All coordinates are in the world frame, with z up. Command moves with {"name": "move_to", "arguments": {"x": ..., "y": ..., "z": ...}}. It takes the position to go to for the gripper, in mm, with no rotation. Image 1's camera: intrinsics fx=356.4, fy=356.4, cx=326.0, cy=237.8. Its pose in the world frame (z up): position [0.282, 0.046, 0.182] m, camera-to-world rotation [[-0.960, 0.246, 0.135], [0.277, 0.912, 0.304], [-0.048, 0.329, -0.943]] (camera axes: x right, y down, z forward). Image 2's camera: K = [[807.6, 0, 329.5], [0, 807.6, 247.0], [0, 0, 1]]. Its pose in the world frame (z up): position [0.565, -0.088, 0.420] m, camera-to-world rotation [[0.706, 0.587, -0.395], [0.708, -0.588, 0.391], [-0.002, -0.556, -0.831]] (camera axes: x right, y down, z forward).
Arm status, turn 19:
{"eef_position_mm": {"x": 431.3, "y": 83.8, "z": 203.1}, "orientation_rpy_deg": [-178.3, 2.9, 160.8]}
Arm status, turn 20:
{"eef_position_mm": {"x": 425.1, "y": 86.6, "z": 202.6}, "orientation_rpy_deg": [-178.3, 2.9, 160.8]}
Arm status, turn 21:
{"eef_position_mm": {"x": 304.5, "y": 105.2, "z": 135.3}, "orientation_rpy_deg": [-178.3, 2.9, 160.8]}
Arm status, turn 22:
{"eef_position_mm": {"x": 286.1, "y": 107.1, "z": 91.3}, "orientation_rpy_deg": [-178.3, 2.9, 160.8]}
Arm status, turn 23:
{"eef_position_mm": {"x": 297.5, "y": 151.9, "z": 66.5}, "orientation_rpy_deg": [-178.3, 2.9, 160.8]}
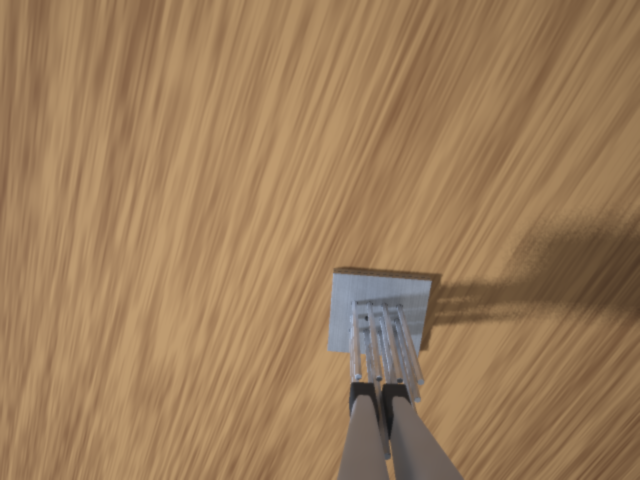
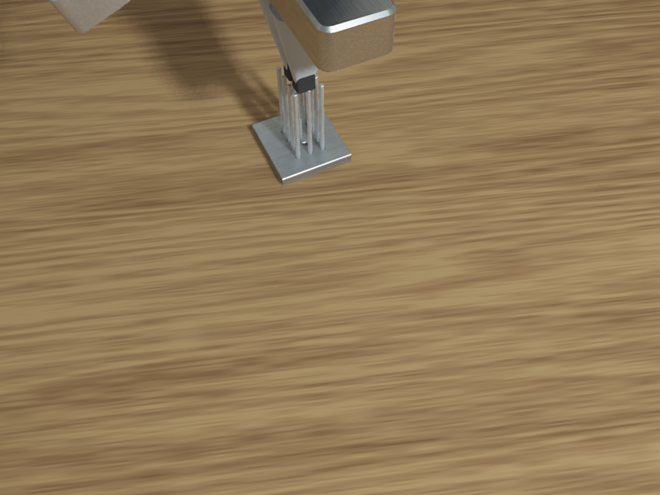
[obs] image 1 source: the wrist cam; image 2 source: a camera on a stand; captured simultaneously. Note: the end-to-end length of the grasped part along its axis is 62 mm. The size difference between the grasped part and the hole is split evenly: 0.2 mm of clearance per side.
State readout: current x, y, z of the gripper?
{"x": 297.5, "y": 151.9, "z": 66.5}
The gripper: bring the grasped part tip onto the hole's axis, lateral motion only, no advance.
{"name": "move_to", "arguments": {"x": 297.9, "y": 153.0, "z": 66.5}}
